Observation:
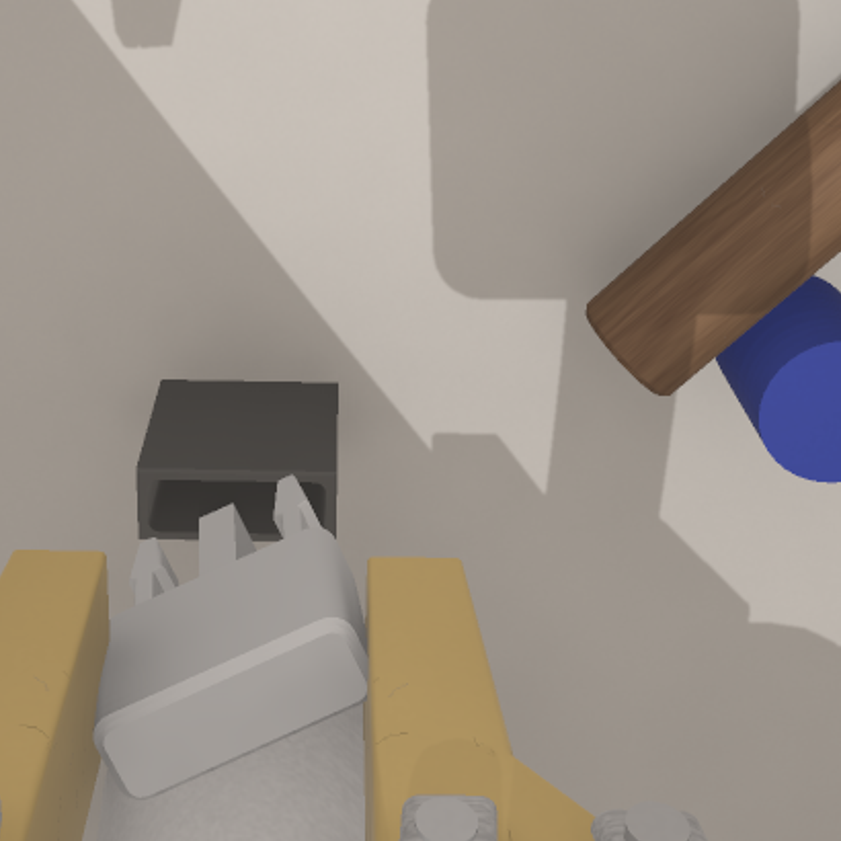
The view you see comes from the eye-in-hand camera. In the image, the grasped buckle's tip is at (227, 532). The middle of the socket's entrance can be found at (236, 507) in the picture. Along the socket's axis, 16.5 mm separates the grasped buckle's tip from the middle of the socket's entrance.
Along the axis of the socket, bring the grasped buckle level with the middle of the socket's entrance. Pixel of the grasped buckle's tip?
(238, 460)
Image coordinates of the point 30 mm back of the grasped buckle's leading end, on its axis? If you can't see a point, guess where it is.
(234, 680)
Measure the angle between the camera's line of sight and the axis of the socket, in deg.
32.0°
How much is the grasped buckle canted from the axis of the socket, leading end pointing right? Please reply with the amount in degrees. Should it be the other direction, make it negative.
-5.1
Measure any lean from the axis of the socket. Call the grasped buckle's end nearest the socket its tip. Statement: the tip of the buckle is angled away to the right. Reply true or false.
false
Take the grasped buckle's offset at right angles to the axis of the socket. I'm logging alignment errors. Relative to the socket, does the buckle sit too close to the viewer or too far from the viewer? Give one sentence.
It sits too close to the viewer.
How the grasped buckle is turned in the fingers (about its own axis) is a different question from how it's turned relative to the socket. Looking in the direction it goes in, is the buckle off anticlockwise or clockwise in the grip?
anticlockwise
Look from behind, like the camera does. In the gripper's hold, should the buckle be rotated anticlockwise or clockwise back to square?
It should be rotated clockwise by 24.6 degrees.
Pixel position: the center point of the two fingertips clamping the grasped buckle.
(237, 637)
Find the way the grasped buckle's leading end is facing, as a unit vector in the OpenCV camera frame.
[-0.09, -0.21, 0.97]
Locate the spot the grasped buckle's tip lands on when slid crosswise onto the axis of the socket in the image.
(226, 583)
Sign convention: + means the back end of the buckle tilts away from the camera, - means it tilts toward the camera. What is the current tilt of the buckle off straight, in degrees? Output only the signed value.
-6.5
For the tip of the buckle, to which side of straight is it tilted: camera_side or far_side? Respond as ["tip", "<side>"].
["tip", "far_side"]
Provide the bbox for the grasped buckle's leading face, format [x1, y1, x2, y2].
[138, 473, 316, 590]
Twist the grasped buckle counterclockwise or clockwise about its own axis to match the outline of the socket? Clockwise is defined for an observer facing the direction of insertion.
Clockwise
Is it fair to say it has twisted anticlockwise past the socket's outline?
Yes
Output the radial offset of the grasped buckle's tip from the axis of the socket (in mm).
6.9 mm
